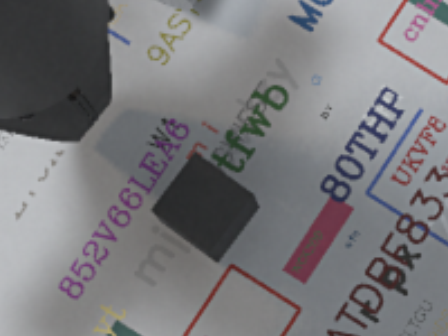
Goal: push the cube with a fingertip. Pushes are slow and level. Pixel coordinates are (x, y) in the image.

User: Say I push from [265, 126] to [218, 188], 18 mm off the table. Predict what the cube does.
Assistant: It slides along with almost no turn.
